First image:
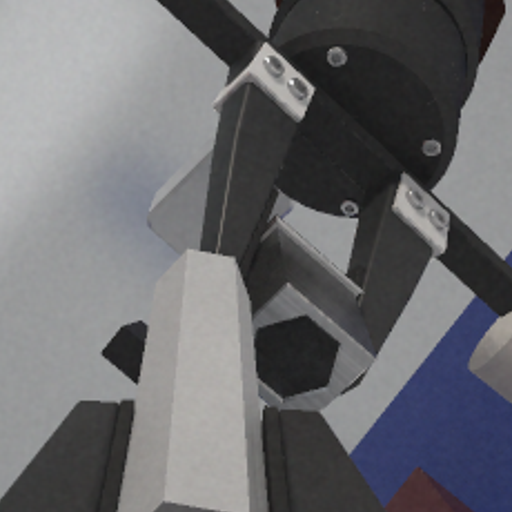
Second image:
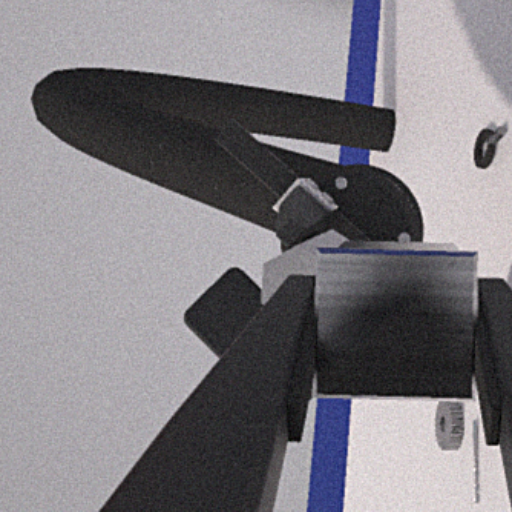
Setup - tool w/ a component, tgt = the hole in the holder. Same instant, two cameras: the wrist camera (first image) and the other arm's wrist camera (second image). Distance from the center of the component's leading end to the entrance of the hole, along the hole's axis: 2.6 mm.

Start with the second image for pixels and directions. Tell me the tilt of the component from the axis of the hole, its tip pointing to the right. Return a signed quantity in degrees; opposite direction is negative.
1
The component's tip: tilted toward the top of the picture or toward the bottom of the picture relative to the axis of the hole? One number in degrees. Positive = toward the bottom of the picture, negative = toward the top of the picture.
-1
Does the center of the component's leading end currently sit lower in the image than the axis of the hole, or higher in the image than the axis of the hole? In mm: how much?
Higher, 0.7 mm
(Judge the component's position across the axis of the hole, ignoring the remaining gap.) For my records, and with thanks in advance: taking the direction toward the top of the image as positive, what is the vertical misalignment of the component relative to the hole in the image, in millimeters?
+0.7 mm
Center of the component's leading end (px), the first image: [203, 291]
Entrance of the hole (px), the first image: [294, 359]
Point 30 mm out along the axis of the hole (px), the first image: [310, 457]
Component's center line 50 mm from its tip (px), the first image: [196, 453]
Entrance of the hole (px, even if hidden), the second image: [398, 290]
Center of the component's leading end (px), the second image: [295, 284]
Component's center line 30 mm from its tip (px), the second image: [314, 268]
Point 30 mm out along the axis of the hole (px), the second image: [400, 270]
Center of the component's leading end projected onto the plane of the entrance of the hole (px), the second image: [293, 286]
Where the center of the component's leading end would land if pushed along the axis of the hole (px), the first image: [203, 285]
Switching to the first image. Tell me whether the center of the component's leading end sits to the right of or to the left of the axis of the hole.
Left
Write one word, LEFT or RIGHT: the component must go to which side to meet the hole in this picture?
RIGHT
